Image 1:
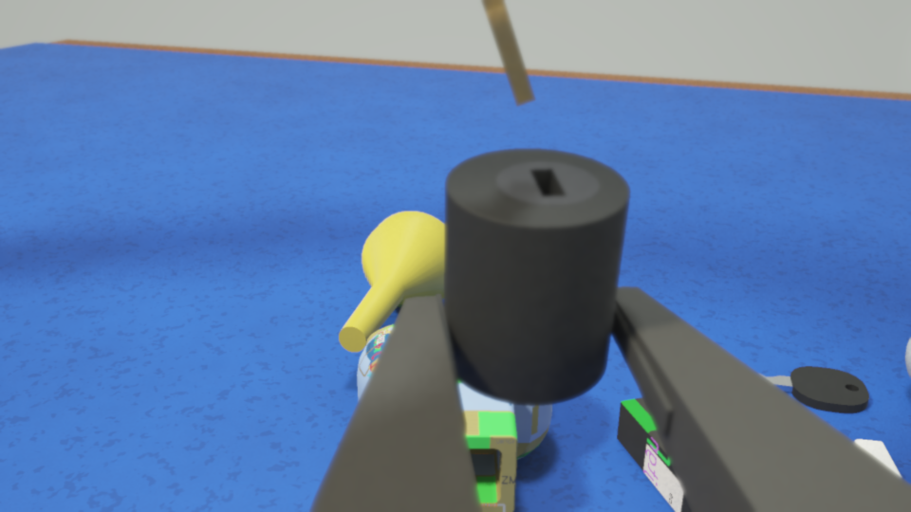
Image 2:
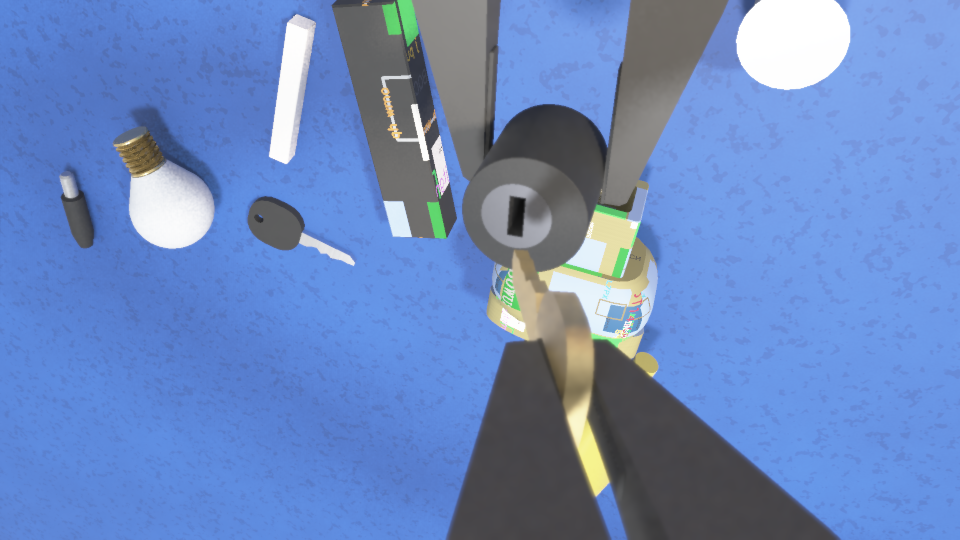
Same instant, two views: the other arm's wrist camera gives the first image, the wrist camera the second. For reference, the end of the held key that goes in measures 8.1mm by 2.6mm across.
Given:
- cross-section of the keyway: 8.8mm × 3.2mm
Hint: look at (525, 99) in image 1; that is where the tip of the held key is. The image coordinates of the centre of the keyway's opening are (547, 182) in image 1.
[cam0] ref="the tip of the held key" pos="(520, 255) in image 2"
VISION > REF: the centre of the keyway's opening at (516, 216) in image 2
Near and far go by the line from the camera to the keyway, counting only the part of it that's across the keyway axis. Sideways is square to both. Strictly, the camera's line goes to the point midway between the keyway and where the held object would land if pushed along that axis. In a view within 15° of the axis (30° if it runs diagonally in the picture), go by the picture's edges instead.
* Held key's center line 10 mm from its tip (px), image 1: (503, 31)
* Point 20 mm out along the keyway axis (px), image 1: (558, 38)
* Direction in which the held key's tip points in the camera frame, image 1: [0.33, 0.74, 0.59]
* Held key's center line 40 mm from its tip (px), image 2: (560, 377)
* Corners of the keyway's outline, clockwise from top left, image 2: (509, 195), (526, 198), (522, 237), (506, 234)
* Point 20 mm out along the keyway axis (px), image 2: (490, 268)
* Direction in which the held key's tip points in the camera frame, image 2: [-0.09, -0.45, 0.89]
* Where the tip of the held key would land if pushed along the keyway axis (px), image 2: (533, 226)
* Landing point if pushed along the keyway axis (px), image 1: (520, 178)
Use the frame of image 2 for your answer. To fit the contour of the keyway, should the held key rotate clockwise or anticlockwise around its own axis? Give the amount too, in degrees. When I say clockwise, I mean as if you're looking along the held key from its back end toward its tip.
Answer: Anticlockwise, 4.0°
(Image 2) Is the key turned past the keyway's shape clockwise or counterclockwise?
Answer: clockwise
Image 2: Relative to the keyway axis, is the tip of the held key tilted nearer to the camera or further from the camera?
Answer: Further
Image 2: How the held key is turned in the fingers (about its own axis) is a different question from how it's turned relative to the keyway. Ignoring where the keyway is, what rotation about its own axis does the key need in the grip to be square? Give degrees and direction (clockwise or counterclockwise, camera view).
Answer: 5.8° counterclockwise
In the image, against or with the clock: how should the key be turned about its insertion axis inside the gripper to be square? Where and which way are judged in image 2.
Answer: against the clock
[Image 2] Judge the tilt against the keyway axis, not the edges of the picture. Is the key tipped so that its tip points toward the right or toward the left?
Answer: Its tip points toward the left.
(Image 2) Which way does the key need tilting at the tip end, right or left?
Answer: Right
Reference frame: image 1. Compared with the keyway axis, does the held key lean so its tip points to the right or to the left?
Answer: Right
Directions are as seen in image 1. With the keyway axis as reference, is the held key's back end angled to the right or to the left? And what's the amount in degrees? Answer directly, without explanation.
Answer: Left, 18.7°
